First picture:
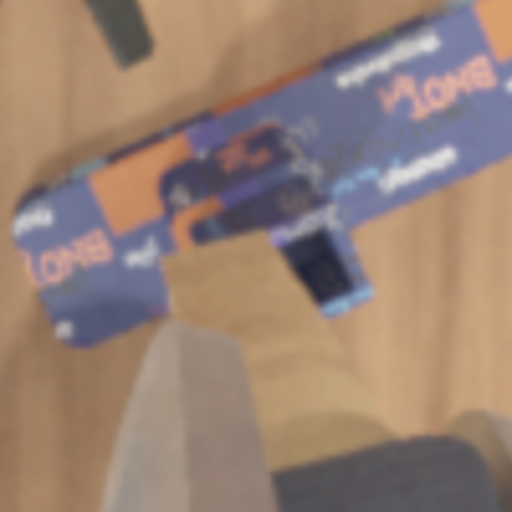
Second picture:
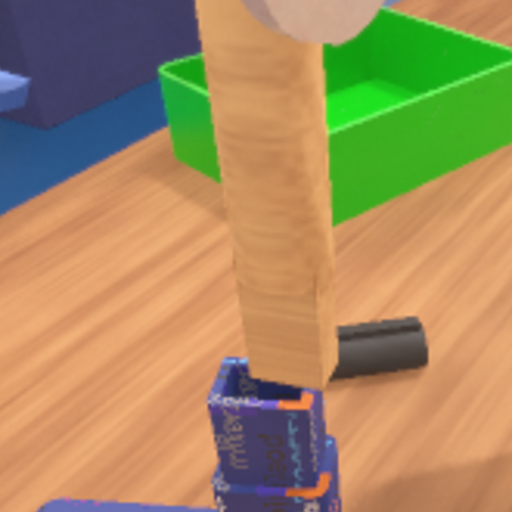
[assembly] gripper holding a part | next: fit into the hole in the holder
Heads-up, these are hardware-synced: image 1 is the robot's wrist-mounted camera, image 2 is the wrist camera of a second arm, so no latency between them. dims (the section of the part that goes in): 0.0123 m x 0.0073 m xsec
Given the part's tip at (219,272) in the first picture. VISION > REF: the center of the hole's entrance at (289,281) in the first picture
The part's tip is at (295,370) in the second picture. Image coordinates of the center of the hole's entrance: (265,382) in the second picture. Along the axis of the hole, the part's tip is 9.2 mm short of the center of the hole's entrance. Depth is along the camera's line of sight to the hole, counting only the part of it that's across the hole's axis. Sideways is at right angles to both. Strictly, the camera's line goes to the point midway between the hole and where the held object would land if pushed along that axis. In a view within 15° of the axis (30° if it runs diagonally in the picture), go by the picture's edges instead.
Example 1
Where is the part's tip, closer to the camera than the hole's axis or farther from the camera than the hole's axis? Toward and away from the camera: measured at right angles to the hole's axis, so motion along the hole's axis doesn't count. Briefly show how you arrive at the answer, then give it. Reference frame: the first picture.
The first picture: leading end at (219,272), hole at (289,281)
The second picture: leading end at (295,370), hole at (265,382)
Let g be the gap along the axis, d the offset away from the first picture's camera, and s the offset to the right in the first picture
s ≈ -6.8 mm
In the first picture it looks -4.9 mm out along the axis: 0.31 g + 0.95 d + 0.06 s = -4.9
In the second picture it looks 1.3 mm out along the axis: 0.77 g + 0.62 d + 0.14 s = 1.3
Solving: g = 9.1 mm, d = -7.7 mm
Final answer: Closer
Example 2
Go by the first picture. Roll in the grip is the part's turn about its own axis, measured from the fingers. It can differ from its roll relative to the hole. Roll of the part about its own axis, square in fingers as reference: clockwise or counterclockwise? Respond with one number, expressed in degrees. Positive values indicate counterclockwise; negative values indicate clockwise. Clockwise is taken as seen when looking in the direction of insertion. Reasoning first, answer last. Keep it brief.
Across its leading end, its midline runs from (169,285) to (268,260)
Square in the fingers, that would run from (170,258) to (267,286)
So it's rolled about 31° counterclockwise
Final answer: 31
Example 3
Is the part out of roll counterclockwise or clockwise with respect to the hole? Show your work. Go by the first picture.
Across its leading end, its midline runs from (169,285) to (268,260)
Matched to the hole, that would run from (172,294) to (265,251)
So it's rolled about 10° clockwise
Final answer: Clockwise
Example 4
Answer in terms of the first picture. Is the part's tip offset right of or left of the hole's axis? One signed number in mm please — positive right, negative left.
-6.8
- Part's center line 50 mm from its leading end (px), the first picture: (292,435)
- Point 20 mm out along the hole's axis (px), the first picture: (319,330)
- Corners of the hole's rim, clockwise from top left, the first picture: (221,271), (327,223), (356,290), (251,338)
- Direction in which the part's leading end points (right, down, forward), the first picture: [-0.09, -0.07, 0.99]
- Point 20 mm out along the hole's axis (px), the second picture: (252,287)
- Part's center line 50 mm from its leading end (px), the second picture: (262,53)
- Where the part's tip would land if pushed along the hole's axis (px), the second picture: (299,412)
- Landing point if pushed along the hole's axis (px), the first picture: (210,252)
